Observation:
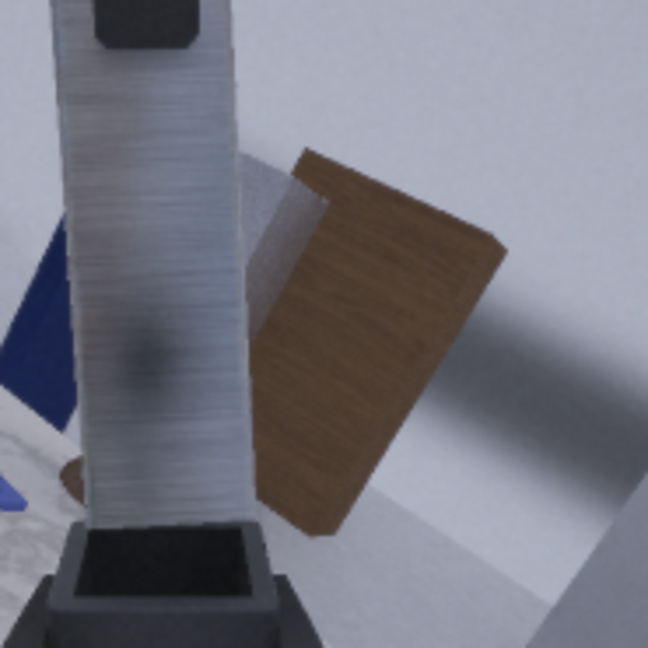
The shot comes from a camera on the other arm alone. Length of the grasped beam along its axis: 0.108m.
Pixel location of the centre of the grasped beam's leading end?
(169, 509)
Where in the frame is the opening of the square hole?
(164, 558)
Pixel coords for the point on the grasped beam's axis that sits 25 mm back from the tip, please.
(161, 377)
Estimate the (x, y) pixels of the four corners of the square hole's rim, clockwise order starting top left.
(90, 526), (241, 526), (253, 597), (72, 597)
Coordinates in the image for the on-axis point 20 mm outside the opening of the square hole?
(163, 455)
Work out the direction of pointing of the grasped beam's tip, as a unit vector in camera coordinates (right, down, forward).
[0.06, 0.99, 0.12]
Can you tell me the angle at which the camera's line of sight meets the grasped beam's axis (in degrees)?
79°
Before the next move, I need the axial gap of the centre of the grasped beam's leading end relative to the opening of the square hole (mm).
6.7 mm
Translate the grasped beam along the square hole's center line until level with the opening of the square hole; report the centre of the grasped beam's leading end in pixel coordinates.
(169, 541)
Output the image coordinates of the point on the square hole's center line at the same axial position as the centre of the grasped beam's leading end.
(164, 525)
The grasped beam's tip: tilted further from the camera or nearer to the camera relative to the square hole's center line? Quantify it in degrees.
nearer, 11°
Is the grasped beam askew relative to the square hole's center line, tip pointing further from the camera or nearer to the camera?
nearer
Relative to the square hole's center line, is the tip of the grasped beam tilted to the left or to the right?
right
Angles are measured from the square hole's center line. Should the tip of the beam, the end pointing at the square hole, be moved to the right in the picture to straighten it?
No
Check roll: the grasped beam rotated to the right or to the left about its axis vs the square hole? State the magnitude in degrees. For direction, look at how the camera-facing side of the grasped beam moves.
right, 3°
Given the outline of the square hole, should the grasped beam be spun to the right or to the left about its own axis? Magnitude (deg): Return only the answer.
left, 3°
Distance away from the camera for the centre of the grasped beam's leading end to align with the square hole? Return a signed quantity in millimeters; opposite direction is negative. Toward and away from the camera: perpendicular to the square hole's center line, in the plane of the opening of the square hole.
-7.8
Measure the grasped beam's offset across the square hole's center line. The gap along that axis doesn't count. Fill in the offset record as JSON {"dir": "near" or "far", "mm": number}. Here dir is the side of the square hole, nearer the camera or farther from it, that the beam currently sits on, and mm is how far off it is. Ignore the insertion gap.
{"dir": "far", "mm": 7.8}
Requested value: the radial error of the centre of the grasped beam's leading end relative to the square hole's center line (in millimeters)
7.9 mm
